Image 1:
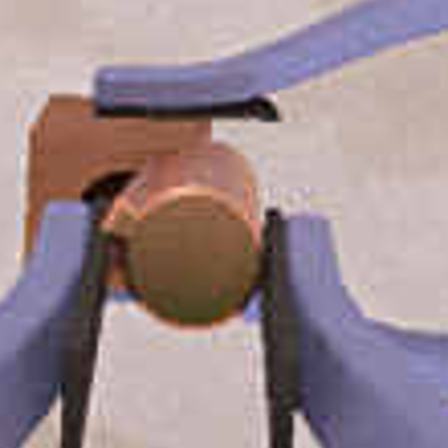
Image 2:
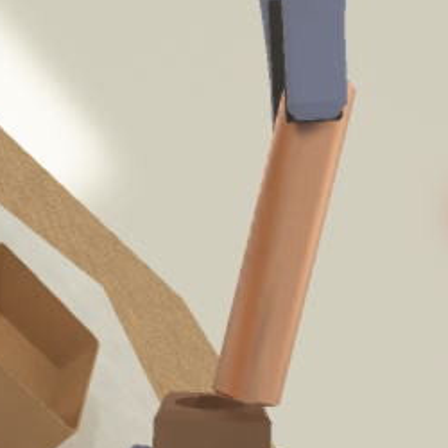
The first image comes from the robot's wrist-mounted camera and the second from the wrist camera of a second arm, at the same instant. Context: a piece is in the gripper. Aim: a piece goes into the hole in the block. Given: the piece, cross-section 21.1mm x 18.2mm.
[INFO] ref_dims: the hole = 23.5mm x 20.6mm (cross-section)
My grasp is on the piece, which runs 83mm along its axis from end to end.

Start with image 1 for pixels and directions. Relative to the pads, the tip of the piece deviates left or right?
right
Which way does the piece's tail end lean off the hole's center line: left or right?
left
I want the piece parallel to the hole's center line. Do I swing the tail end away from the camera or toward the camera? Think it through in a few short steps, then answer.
Tip at (209, 187)
50 mm back along its center line: (201, 223)
If it were straight, that would be at (206, 286)
The difference has a component of 59.1 px toward the camera
At about 6.38 px/mm, that's 59.1 / 6.38 = 9.3 mm
Its tail end leans asin(9.3 / 50) = 11° that way, so its tip points away from the camera
So: away
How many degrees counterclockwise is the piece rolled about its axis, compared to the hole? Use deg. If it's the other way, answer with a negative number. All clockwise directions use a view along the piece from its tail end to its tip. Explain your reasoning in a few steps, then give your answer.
Across its tip, its midline runs from (164, 164) to (255, 211)
Matched to the hole, that would run from (159, 184) to (260, 191)
So it's rolled about 24° clockwise
So: -24
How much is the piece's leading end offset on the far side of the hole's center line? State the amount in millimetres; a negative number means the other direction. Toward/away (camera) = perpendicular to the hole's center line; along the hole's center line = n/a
-10.3
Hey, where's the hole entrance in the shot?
(125, 222)
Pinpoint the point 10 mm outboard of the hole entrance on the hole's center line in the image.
(121, 239)
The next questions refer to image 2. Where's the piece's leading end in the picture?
(245, 398)
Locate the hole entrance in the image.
(210, 402)
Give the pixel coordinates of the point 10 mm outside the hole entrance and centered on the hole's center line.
(211, 368)
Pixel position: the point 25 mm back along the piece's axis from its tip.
(267, 305)
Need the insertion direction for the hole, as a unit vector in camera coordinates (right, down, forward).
[-0.05, 1.00, 0.07]
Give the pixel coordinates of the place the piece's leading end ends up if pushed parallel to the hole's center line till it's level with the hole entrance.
(244, 415)
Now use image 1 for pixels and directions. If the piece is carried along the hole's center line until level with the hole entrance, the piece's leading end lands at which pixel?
(210, 181)
